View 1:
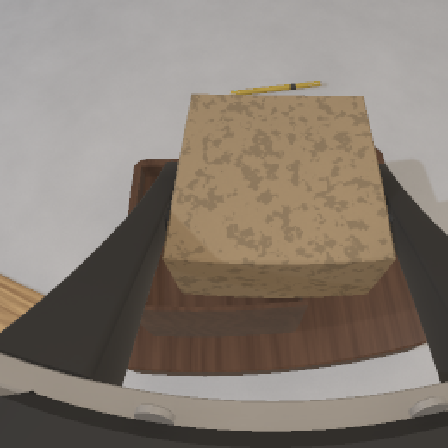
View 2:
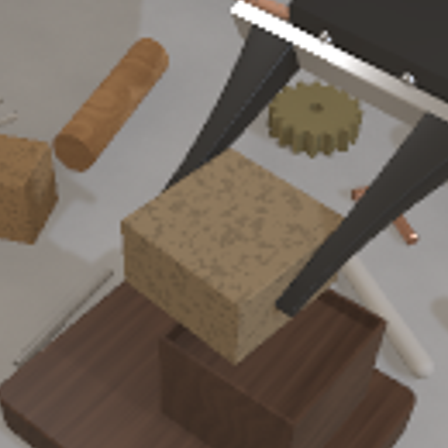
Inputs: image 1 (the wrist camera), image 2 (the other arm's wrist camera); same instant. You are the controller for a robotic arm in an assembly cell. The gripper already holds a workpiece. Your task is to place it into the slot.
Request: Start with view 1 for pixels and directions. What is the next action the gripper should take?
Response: Turn the workpiece 5° anticlockwise, as seen from its top. Shift the workpiece 21.0 mm to the left and 1.7 mm further from the camera. Then slide it straight in.
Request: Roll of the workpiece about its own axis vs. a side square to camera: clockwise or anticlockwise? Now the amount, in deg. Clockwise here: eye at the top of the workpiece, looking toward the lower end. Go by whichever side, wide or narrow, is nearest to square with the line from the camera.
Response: 5° anticlockwise
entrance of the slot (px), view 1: (211, 229)
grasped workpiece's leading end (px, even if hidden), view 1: (275, 219)
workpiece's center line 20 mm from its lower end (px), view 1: (277, 187)
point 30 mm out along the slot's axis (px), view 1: (202, 184)
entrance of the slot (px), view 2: (274, 329)
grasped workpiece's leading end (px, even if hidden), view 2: (230, 281)
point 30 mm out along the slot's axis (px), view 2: (282, 270)
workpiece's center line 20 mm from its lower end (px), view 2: (233, 241)
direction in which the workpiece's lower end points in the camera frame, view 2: [0.01, 0.63, 0.77]
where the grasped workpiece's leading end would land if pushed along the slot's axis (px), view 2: (229, 298)
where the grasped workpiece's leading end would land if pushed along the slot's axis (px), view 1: (274, 230)
